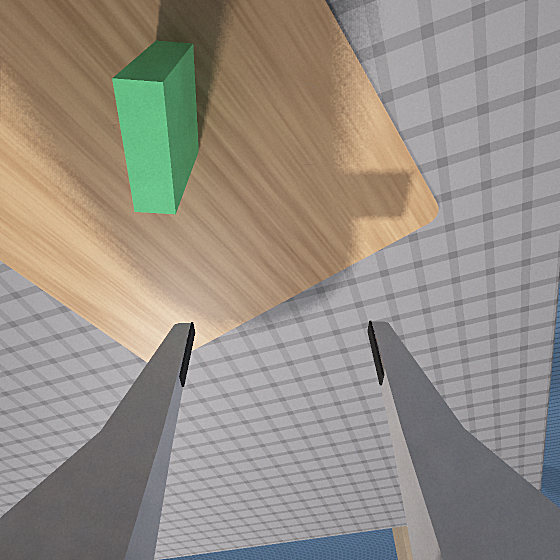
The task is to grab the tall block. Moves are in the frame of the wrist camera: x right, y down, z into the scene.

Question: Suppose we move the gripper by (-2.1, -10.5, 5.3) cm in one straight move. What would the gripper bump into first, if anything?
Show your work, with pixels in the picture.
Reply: Path of the gripper's tip: (281, 326) to (229, 51)
Height above the table: 13.2 cm to 2.4 cm
After 7.6 cm, a finger hits the tall block at (167, 124).
Answer: The tall block
